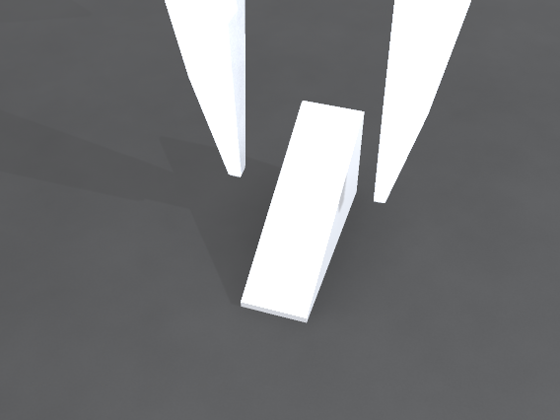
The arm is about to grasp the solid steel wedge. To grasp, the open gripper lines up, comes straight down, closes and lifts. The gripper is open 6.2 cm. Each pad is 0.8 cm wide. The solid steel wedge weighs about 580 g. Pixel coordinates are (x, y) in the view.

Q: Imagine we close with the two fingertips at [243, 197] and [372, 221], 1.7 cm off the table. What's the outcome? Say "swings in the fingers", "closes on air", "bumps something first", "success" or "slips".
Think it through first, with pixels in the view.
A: Way in: clear.
The fingers overlap it by 1.5 cm from their tips.
Width at the pads: 3.0 cm
Once gripped, the pads press on it head-on.
Weight: about 580 g
Center of mass: [312, 200], 0.8 cm horizontally from the middle of where it's gripped
The pads can hold that.
Answer: success
